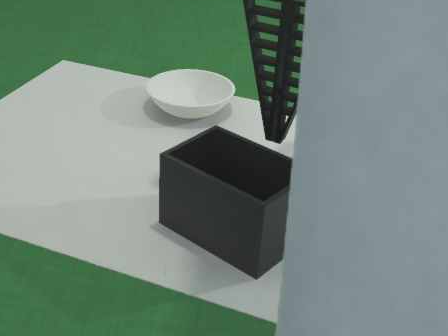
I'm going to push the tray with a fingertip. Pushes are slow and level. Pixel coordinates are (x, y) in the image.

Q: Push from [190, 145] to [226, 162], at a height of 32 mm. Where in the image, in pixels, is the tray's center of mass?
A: [234, 202]

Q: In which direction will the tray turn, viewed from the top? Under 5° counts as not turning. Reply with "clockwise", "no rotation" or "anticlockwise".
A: clockwise
